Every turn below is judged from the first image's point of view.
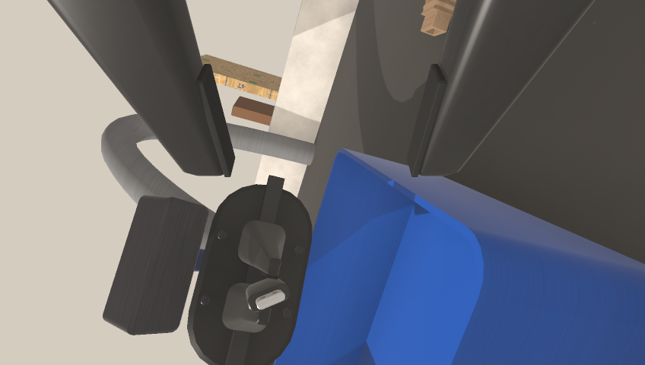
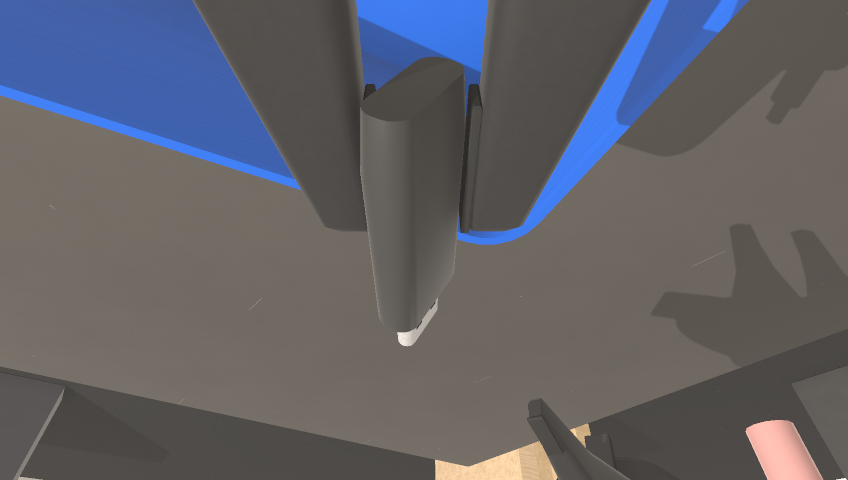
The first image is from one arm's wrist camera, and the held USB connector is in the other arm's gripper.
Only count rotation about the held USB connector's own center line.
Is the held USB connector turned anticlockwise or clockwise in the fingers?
anticlockwise

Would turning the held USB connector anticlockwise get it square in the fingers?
no
